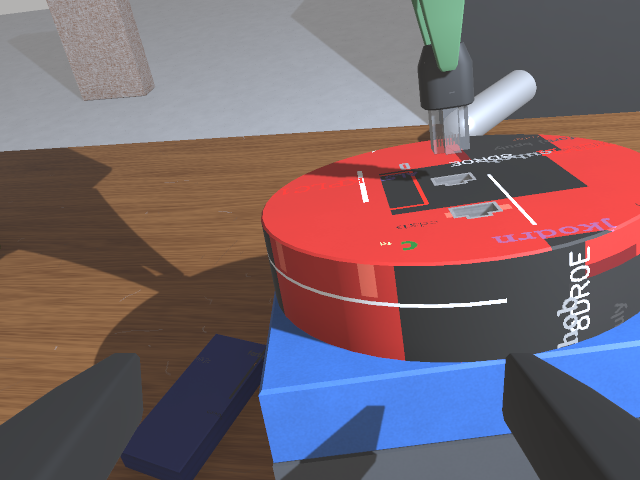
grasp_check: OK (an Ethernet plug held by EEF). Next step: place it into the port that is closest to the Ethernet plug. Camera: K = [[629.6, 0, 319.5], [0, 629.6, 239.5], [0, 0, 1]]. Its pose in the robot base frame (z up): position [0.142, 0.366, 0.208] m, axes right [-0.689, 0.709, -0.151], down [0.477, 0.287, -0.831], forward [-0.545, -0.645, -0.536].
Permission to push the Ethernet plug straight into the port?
Not yet. Tilt the Ethernet plug's back end 2.5 degrees away from the camera, pivoting on its tip. Then slide it straight in.
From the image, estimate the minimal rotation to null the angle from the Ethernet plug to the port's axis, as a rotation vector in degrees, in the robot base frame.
[2, -2, 0]
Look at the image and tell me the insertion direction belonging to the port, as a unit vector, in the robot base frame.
[0.14, 0.14, -0.98]
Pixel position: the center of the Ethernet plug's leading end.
(450, 149)
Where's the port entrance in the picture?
(453, 179)
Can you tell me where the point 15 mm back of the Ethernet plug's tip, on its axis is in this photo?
(447, 104)
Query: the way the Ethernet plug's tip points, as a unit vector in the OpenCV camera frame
[0.15, 0.90, 0.40]
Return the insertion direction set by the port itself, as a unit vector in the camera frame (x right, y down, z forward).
[0.15, 0.92, 0.36]
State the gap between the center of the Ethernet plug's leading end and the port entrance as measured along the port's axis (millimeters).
10.2
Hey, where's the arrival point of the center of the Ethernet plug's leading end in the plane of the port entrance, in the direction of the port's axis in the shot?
(452, 179)
